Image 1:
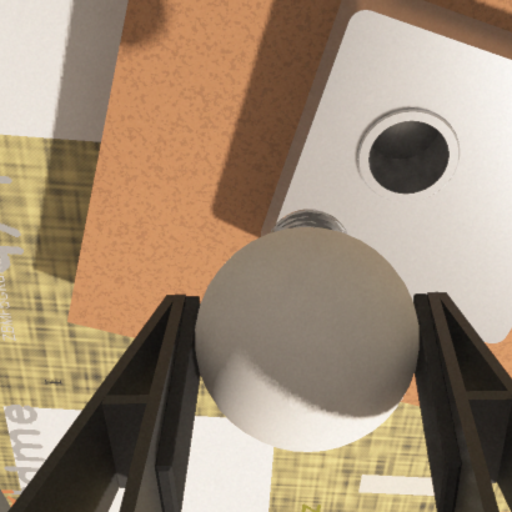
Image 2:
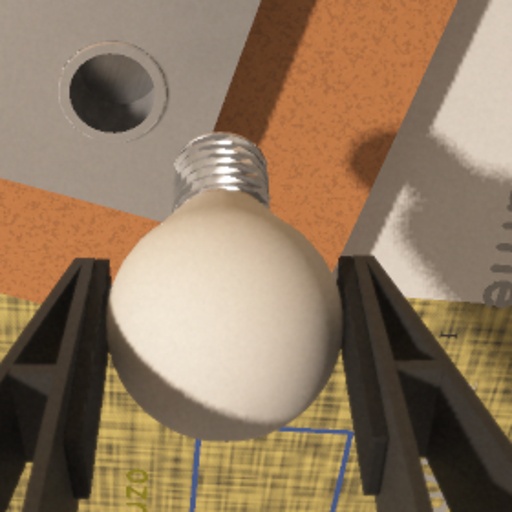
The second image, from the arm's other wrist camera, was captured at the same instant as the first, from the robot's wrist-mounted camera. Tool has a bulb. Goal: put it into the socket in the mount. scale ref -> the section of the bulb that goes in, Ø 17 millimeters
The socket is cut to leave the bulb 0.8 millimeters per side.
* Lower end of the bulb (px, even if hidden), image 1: [309, 247]
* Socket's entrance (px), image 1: [408, 158]
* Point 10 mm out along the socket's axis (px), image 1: [413, 180]
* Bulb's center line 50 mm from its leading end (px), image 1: [306, 379]
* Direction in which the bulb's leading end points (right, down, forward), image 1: [-0.01, -0.50, 0.86]
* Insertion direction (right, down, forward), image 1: [-0.02, -0.67, 0.74]
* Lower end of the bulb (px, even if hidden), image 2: [220, 167]
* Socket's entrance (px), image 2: [111, 93]
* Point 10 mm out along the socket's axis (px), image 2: [106, 111]
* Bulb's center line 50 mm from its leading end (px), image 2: [226, 386]
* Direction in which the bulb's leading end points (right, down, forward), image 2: [-0.03, -0.74, 0.67]
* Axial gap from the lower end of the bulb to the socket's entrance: 36.5 mm
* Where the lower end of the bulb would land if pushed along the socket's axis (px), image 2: [220, 93]
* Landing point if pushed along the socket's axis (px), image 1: [307, 157]
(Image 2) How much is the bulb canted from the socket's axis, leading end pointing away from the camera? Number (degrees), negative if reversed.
-11
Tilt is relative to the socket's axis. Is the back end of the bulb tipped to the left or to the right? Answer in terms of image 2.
right
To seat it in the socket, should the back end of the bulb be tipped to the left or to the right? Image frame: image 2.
left
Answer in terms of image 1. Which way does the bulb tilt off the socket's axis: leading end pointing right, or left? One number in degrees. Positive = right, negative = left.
-1
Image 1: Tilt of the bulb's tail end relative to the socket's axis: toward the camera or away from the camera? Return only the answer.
Toward
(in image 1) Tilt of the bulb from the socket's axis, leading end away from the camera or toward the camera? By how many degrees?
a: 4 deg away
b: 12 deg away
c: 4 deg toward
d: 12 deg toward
b
